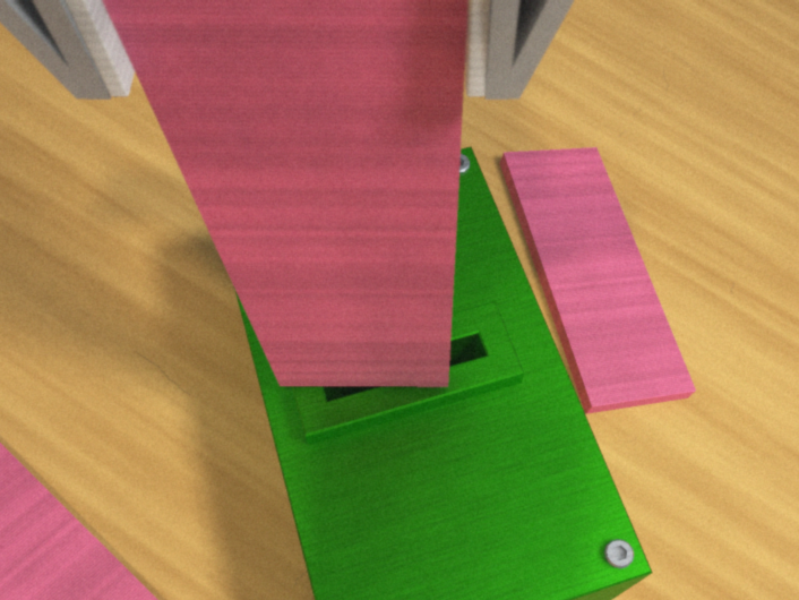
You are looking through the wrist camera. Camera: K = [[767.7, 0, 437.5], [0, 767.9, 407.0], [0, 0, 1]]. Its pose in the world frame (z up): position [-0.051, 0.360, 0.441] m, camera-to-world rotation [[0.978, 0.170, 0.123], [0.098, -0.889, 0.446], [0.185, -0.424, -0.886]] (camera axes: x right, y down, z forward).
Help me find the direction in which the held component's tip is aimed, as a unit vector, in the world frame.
[0.17, 0.09, -0.98]
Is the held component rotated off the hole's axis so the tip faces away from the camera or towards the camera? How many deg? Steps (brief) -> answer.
Tip at (364, 374)
50 mm back along its center line: (338, 238)
If it were straight, that would be at (341, 235)
The difference has a component of 3.3 px towards the camera
At about 5.56 px/mm, that's 3.3 / 5.56 = 0.6 mm
Its rear end leans asin(0.6 / 50) = 1° that way, so its tip points away from the camera
Final answer: 1 deg away
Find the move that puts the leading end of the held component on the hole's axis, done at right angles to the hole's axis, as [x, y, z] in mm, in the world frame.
[7.8, 3.9, 1.5]
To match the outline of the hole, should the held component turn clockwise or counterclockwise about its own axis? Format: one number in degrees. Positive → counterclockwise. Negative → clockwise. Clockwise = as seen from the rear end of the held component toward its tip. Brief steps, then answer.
Across its tip, its midline runs from (281, 374) to (448, 375)
Matched to the hole, that would run from (283, 398) to (444, 351)
So it's rolled about 18° clockwise
Final answer: 18
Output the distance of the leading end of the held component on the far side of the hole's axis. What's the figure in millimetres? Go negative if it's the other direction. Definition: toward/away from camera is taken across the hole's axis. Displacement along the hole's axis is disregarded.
-2.0
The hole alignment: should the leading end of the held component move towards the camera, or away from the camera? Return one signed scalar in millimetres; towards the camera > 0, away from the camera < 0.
-2.0
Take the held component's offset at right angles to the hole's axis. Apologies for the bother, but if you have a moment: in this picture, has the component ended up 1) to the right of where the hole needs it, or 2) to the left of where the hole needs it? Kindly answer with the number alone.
2
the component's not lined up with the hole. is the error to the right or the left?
to the left
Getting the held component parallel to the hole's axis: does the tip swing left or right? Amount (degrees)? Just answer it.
1 deg left
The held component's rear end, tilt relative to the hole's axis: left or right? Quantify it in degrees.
1 deg left
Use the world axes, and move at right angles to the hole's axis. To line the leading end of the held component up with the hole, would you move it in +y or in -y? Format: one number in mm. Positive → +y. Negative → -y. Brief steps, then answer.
Move right ≈ 8.6 mm, along [0.96, 0.22, 0.17]
Move away from the camera ≈ 2.0 mm, along [-0.23, 0.97, 0.03]
y: 8.6 × 0.22 + 2.0 × 0.97 = 3.8 mm
Final answer: 3.8
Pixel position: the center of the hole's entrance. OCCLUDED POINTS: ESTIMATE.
(404, 365)
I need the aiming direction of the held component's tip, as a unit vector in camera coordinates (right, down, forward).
[-0.01, 0.37, 0.93]
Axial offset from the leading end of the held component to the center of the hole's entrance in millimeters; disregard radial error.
1.7 mm
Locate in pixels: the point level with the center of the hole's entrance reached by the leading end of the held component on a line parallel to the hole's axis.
(365, 378)
